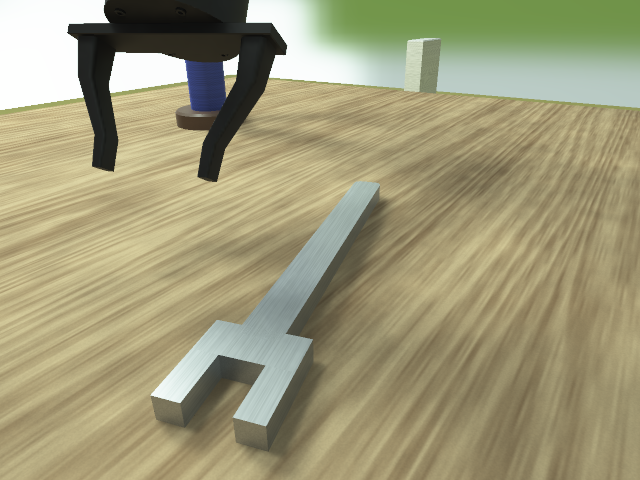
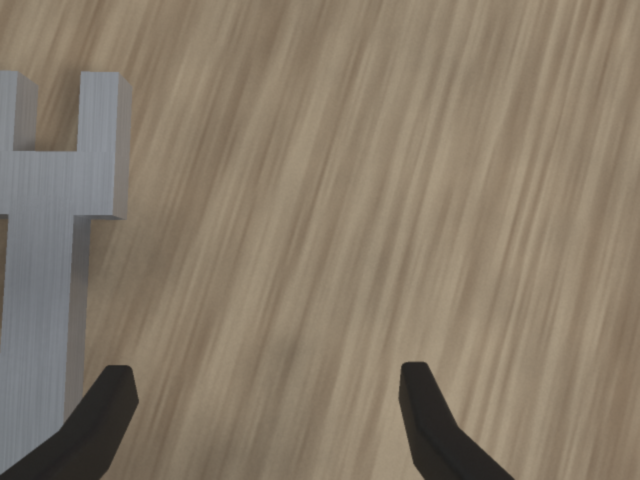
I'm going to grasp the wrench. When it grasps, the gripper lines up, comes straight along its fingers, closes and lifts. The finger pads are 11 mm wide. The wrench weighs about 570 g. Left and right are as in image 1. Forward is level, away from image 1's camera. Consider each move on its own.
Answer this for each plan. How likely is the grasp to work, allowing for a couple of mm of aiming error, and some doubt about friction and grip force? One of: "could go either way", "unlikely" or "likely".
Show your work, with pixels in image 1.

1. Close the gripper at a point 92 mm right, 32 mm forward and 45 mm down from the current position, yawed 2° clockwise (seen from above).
Open fingertips: (287, 219) and (374, 231)
Their height above the table: 17 mm
Way in: clear.
Between the pads: nothing. They close 2 mm short of it.
Answer: unlikely

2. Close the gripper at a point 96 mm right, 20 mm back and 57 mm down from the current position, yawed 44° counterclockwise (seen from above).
Open fingertips: (290, 299) and (384, 273)
Their height above the table: 5 mm
Way in: a finger hits the wrench at (279, 280).
Answer: unlikely

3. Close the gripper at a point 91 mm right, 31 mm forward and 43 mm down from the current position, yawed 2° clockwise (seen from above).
Open fingertips: (286, 218) and (374, 230)
Their height above the table: 18 mm
Way in: clear.
Between the pads: nothing. They close 4 mm short of it.
Answer: unlikely
